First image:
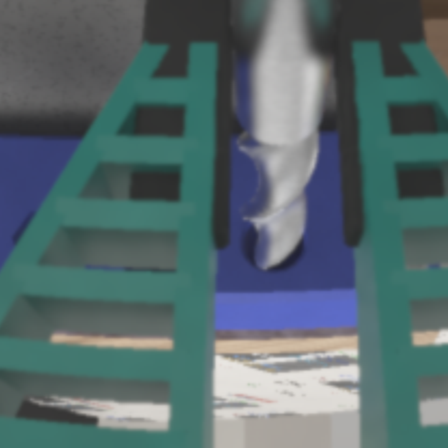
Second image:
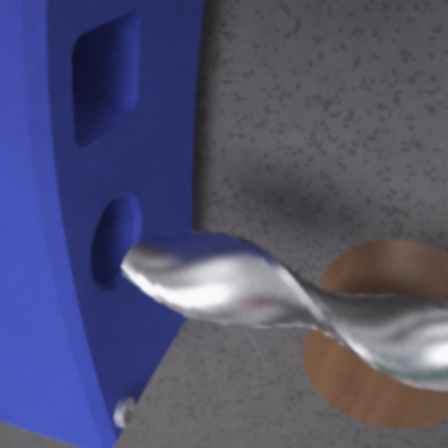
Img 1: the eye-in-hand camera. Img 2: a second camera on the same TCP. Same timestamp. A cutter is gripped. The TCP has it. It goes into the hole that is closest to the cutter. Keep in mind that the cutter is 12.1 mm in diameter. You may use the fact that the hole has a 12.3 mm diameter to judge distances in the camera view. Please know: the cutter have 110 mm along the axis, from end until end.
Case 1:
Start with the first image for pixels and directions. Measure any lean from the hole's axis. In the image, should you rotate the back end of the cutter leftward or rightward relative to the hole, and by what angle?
Leftward, 4°
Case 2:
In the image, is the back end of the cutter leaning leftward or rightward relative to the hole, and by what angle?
Rightward, 4°
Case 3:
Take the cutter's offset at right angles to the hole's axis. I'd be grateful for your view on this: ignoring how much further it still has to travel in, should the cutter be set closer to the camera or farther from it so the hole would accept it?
farther
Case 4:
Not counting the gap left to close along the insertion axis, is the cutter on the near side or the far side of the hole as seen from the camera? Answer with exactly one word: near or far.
near
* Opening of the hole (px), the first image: (273, 241)
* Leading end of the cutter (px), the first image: (271, 241)
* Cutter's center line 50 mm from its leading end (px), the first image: (277, 139)
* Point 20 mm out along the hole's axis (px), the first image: (267, 209)
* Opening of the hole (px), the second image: (117, 241)
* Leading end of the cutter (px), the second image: (142, 255)
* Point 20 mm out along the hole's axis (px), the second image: (241, 269)
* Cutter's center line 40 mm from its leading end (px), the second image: (416, 339)
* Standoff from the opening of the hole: 5.4 mm
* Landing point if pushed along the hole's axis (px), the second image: (110, 248)
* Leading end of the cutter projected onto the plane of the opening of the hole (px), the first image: (273, 249)
